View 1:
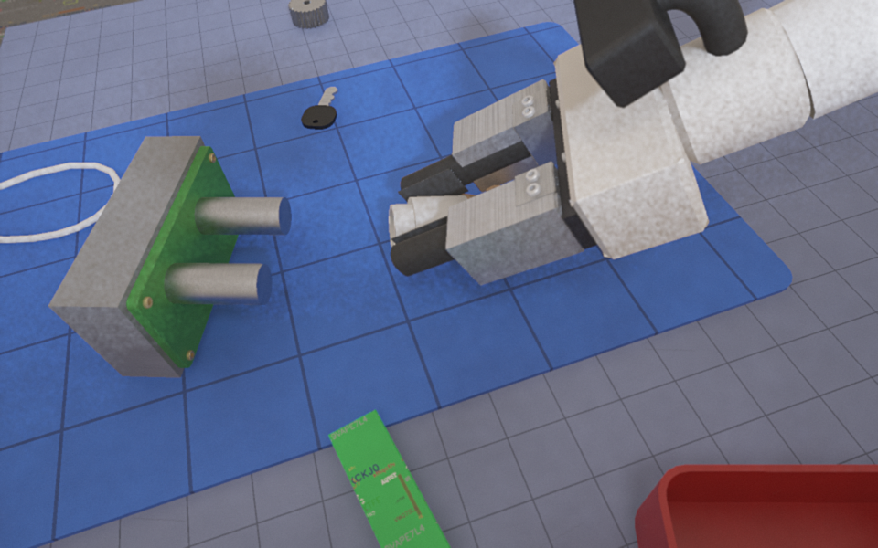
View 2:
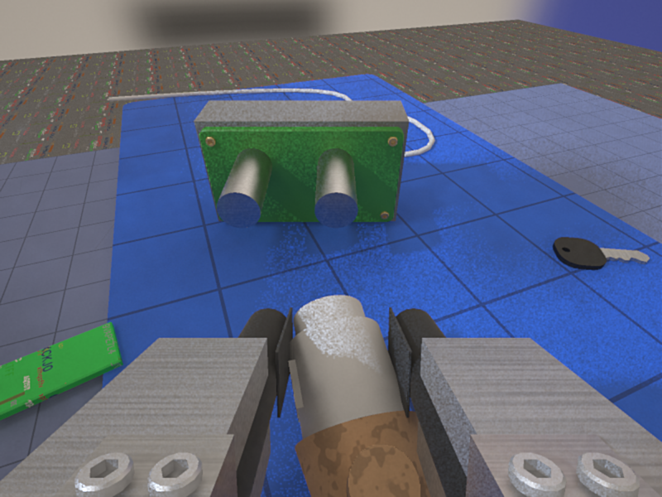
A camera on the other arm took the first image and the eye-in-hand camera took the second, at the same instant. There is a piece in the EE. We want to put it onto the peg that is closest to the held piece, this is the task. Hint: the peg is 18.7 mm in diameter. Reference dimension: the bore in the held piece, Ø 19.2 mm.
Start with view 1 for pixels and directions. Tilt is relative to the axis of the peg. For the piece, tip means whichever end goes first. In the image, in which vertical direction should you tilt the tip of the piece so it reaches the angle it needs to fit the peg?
Up
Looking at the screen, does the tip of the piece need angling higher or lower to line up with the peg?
Higher
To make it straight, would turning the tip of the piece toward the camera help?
No
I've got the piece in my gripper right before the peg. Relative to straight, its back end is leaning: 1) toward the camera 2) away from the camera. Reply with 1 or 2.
2
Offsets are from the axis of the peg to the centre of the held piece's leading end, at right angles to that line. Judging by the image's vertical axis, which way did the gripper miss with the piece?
Down
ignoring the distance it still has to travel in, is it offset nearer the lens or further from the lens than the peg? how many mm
further from the lens, 2 mm
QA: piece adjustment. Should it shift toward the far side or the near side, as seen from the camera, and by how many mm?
Near side, 2 mm
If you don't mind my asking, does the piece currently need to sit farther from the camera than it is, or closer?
closer
